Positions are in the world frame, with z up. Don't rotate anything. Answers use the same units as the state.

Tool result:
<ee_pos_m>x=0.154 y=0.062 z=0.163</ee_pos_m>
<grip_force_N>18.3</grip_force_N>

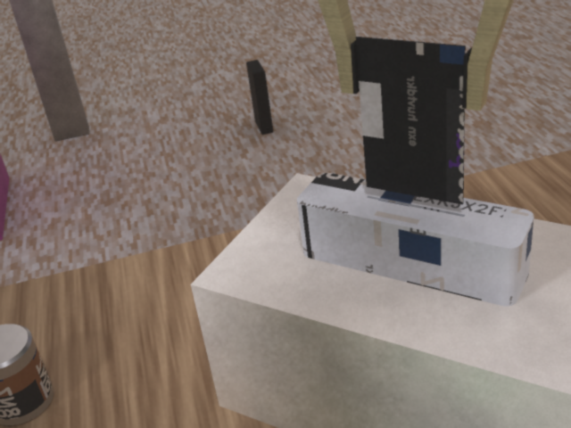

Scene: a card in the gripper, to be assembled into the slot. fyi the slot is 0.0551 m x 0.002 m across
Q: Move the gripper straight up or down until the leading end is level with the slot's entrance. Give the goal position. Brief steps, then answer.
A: Now at x=0.154 y=0.062 z=0.163
Move by x=0.000 y=0.000 z=-0.007
x: 0.154 + 0.000 = 0.154
y: 0.062 + 0.000 = 0.062
z: 0.163 - 0.007 = 0.156
So: x=0.154 y=0.062 z=0.156
